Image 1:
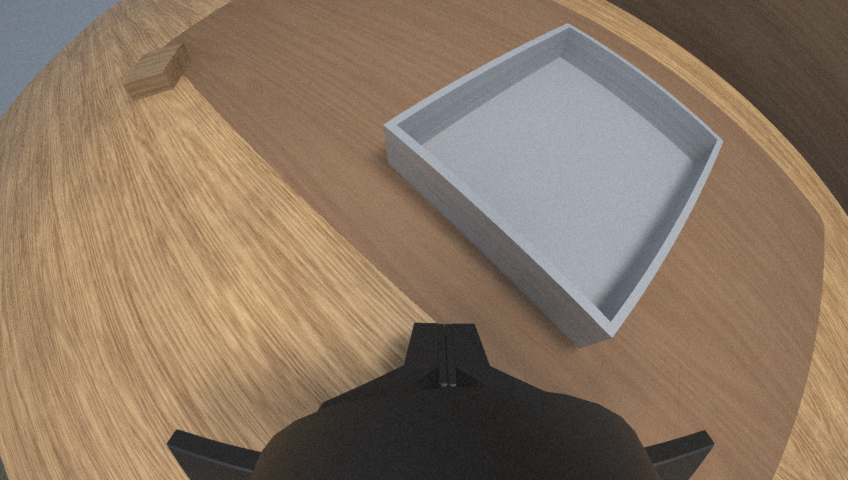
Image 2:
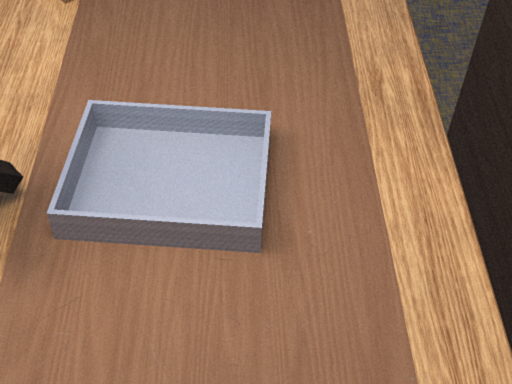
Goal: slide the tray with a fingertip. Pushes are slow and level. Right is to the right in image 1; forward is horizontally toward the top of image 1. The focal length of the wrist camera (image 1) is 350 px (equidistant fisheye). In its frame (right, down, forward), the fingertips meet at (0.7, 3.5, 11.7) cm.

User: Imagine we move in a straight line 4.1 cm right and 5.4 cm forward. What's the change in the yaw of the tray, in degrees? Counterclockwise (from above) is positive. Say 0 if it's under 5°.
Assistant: 0

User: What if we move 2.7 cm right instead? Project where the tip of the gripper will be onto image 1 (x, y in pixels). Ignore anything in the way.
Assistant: (520, 339)

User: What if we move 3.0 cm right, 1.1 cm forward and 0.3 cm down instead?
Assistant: (524, 311)

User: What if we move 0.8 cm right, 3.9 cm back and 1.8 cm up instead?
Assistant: (474, 464)

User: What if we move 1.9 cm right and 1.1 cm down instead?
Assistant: (491, 344)
